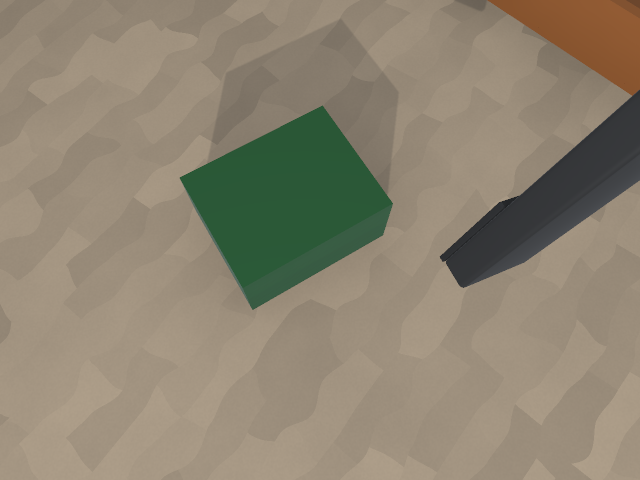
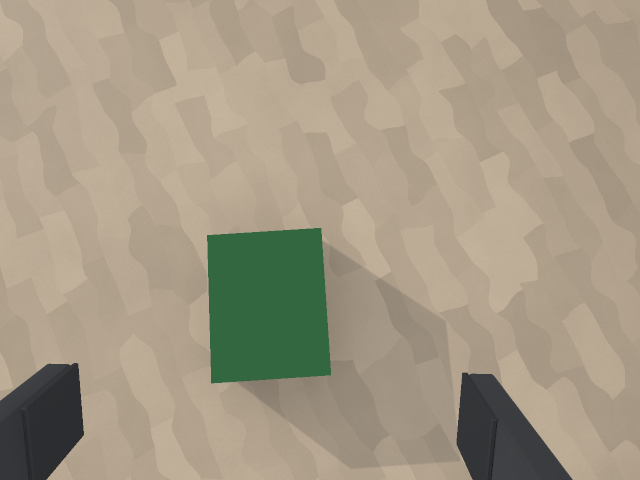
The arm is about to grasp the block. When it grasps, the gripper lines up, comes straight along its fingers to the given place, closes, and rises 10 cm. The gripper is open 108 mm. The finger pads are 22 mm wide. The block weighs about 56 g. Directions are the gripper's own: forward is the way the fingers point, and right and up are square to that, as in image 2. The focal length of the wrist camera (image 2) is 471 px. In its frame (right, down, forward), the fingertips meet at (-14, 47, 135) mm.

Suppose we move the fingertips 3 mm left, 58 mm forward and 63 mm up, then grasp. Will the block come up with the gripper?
No.

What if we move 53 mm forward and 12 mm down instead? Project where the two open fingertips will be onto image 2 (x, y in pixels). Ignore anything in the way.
(150, 358) and (418, 364)
